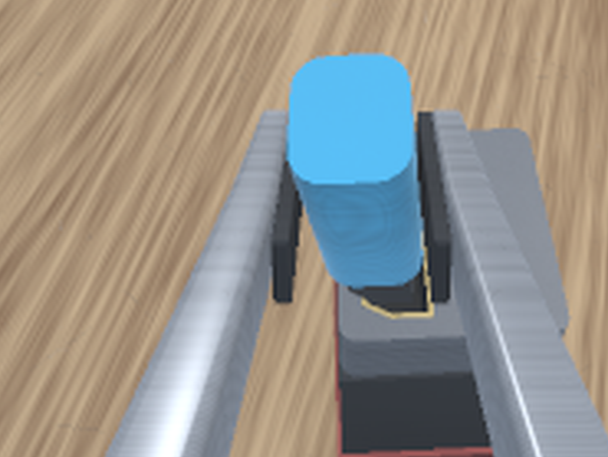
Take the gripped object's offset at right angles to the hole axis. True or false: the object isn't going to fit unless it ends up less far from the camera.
False
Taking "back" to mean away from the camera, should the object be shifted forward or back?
back
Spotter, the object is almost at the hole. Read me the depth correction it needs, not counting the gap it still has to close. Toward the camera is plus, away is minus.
-2.2 mm
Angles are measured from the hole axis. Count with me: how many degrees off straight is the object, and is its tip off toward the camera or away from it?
8 degrees, away from the camera.
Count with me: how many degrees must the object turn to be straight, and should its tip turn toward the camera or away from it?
8 degrees, toward the camera.
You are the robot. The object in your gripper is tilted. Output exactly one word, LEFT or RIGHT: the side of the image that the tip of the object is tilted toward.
RIGHT
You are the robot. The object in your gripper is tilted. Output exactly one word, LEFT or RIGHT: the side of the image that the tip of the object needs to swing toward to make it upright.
LEFT
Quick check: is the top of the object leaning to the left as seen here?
Yes.
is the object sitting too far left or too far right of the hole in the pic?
too far left
